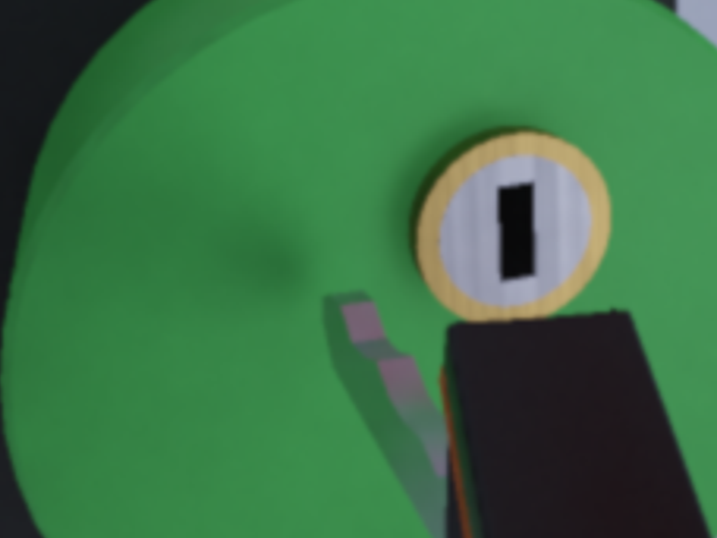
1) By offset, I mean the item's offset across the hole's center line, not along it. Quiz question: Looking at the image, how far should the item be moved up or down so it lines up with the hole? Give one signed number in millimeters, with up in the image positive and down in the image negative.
+5.0 mm
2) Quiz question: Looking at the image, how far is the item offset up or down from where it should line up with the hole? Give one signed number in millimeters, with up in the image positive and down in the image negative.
-5.0 mm
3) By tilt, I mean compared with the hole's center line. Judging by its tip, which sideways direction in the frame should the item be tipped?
Right
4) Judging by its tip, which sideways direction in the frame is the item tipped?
Left
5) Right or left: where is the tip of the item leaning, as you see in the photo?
left
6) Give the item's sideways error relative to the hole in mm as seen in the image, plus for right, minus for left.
-16.7 mm
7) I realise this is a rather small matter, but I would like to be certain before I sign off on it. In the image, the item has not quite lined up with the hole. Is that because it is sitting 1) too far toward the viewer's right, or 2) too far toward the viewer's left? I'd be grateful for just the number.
2
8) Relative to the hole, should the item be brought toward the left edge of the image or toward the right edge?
It should be brought toward the right edge.
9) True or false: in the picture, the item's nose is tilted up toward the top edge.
True
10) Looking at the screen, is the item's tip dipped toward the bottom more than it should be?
No
